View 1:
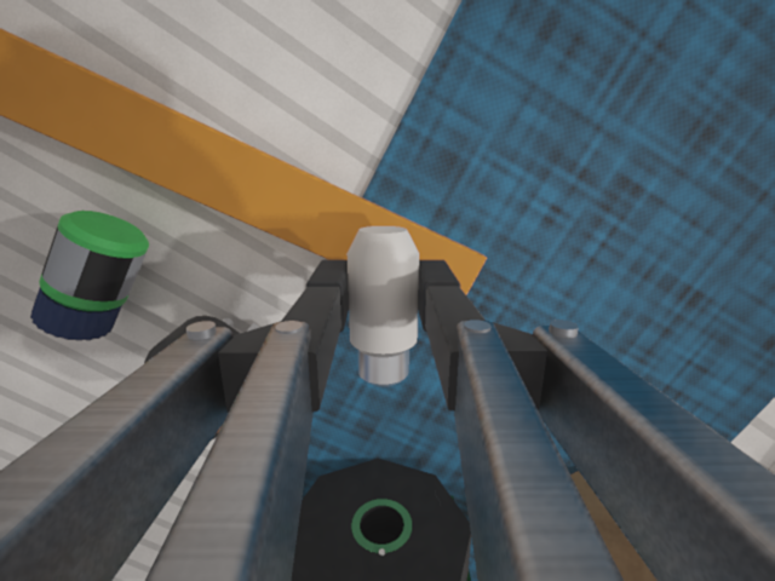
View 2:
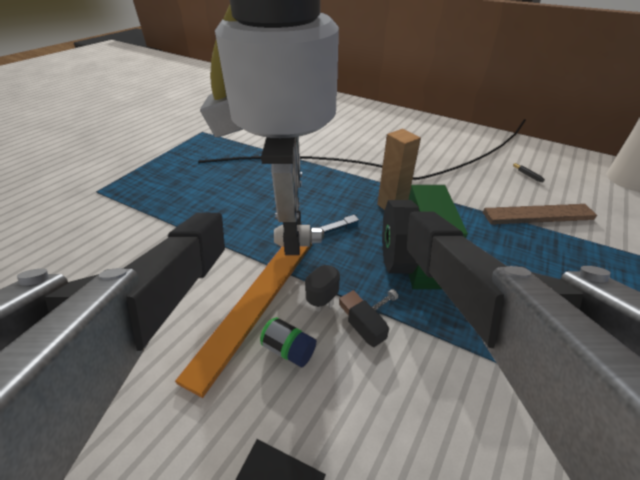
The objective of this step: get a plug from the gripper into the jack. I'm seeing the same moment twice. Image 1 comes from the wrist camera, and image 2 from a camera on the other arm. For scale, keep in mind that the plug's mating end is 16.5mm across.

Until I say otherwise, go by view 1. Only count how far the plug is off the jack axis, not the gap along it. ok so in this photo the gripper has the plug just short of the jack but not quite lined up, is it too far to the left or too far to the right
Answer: too far to the right
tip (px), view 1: (383, 377)
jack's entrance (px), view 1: (381, 524)
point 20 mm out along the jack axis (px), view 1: (381, 481)
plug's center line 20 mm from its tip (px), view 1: (383, 320)
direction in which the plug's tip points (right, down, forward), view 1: [0.00, 0.95, 0.31]
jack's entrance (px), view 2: (387, 236)
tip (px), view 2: (323, 235)
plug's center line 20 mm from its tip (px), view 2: (303, 235)
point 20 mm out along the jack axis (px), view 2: (367, 236)
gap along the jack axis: 62.3 mm
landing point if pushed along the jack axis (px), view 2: (387, 236)
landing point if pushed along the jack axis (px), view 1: (384, 522)
